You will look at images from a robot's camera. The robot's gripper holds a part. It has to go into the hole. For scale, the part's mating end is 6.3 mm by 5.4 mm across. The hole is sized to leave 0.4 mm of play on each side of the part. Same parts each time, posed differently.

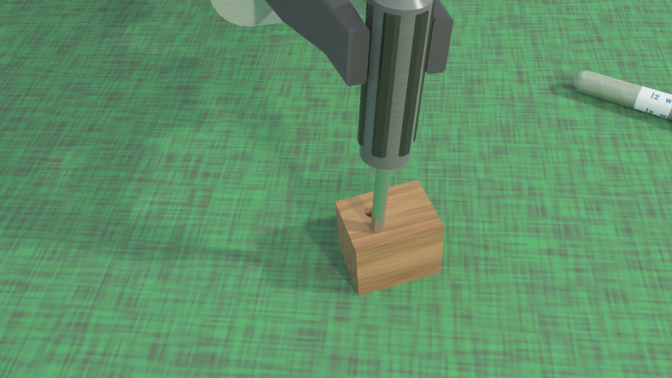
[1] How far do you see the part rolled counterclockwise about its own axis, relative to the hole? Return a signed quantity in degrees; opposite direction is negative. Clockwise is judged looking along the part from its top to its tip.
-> -15
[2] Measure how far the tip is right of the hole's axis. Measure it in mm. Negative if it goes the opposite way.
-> +3
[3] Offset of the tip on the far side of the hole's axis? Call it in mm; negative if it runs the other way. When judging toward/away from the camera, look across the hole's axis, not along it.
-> -11
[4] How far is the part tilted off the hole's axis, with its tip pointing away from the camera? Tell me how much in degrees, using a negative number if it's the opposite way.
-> -3

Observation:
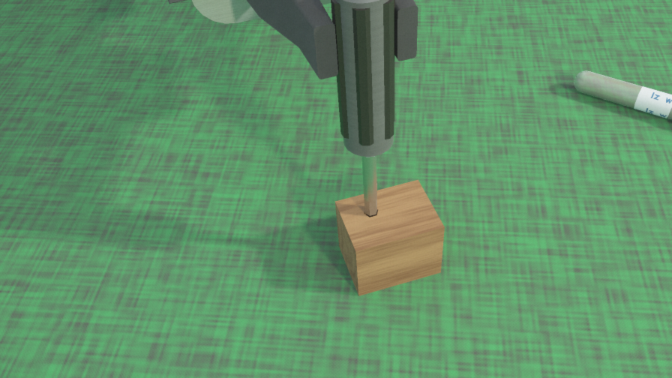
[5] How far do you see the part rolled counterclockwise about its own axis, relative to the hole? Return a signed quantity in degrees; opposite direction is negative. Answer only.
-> 0
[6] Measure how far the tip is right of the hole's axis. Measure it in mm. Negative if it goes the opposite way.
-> 0
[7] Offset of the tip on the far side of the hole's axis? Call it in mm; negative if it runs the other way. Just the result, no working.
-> 0
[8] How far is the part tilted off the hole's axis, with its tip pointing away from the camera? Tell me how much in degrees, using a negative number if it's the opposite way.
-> 0

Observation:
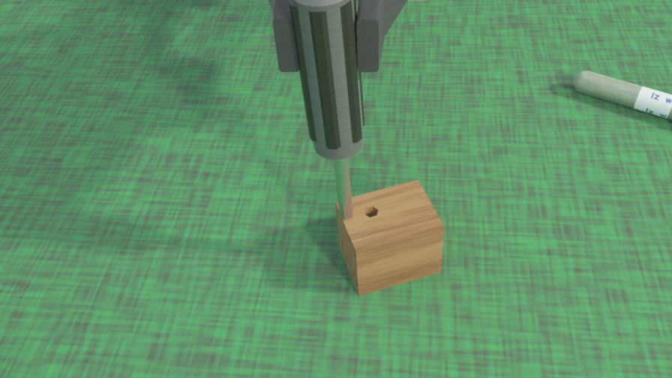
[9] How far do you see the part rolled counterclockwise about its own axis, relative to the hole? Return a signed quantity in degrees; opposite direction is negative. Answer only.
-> -3
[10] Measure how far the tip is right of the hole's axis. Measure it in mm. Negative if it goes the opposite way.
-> -12
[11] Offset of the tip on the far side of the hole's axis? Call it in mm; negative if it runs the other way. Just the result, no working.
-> -2
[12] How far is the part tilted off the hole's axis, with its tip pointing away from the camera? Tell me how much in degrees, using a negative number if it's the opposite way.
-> 0

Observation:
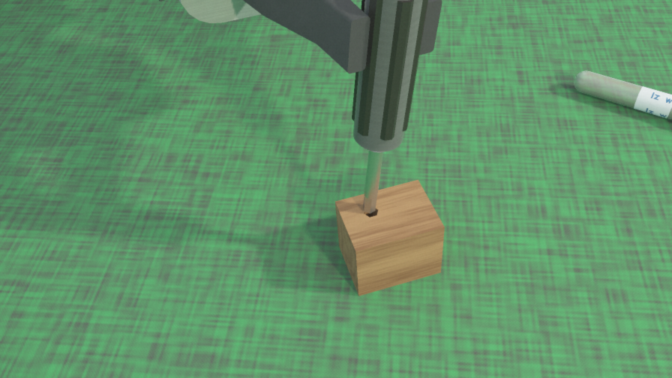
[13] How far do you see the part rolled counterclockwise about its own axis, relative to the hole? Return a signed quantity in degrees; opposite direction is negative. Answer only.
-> +20
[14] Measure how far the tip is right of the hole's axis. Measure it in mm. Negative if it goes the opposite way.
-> -1
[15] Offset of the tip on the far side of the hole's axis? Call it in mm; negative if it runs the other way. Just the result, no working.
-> +1
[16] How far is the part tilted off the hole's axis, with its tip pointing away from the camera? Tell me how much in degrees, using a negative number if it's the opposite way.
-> -1
